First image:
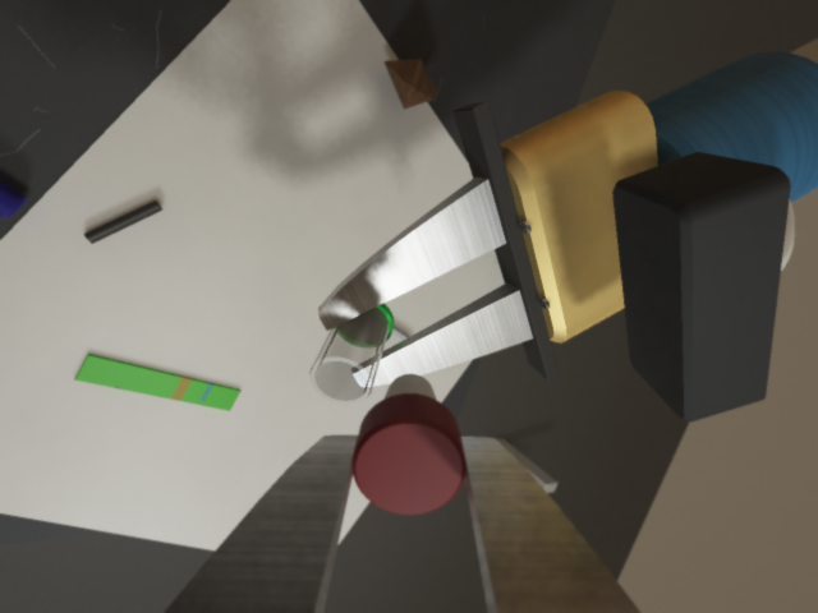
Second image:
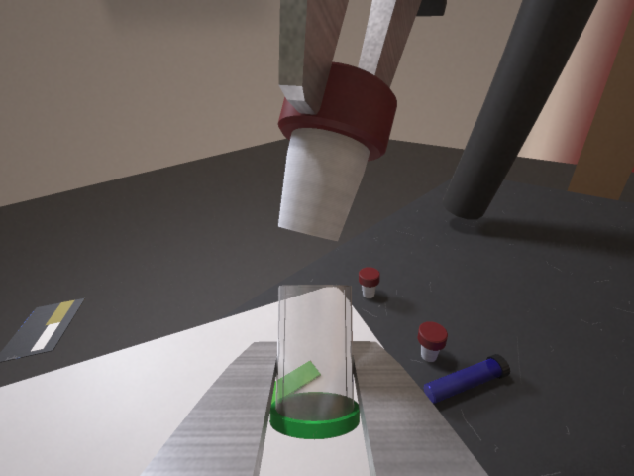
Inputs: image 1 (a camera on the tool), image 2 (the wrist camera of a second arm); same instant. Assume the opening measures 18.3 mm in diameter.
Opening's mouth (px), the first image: (340, 381)
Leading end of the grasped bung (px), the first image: (410, 395)
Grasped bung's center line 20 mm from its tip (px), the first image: (409, 434)
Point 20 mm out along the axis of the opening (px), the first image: (322, 429)
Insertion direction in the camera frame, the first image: [0.11, -0.53, 0.84]
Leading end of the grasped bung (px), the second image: (308, 233)
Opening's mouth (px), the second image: (315, 285)
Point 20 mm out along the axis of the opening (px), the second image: (315, 222)
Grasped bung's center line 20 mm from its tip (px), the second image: (329, 148)
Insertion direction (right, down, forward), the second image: [0.00, 0.98, -0.21]
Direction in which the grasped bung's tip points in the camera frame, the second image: [-0.24, 0.97, 0.00]
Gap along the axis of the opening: 10.9 mm
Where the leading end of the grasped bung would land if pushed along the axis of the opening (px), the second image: (307, 282)
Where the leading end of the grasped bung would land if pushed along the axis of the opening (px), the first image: (414, 370)
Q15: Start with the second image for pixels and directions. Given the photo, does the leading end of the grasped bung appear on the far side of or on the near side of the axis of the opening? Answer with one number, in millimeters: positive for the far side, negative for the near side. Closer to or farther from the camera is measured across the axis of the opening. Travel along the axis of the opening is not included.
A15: -26.3
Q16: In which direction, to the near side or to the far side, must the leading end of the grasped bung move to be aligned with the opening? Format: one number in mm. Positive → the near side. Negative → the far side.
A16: -26.3
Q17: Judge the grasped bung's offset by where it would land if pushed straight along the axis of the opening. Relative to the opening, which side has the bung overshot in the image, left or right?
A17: Left
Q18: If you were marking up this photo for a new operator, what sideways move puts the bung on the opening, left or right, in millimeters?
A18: Right, 2.0 mm
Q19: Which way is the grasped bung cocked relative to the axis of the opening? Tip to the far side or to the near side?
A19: Far side
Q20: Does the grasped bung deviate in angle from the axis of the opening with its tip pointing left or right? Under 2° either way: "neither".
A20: Left
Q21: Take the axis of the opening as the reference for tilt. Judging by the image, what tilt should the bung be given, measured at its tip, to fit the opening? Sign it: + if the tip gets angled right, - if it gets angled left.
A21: 14°
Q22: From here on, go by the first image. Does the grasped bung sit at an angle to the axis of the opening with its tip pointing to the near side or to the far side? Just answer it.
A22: Far side
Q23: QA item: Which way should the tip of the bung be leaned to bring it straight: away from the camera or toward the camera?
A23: The tip should be leaned 18° toward the camera.
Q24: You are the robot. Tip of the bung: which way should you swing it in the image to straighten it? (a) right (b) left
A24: a
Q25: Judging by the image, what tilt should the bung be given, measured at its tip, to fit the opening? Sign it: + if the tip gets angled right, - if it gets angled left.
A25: 2°
